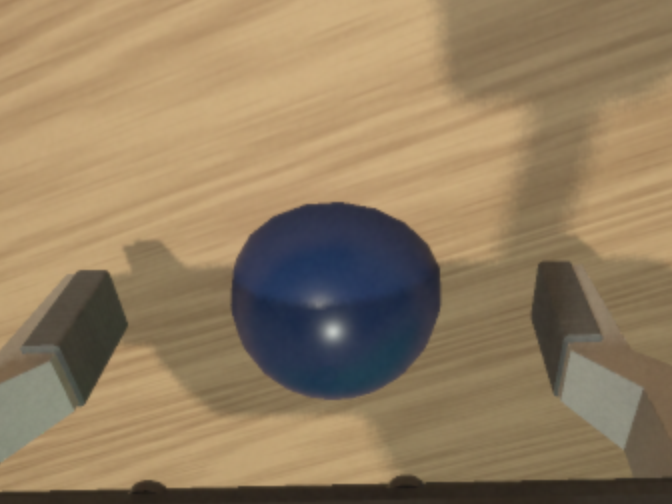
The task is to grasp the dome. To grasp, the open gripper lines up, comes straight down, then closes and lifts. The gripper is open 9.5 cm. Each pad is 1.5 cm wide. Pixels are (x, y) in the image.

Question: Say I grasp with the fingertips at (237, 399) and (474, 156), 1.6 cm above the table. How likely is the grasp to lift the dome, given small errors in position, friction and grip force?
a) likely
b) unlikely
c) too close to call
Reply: c
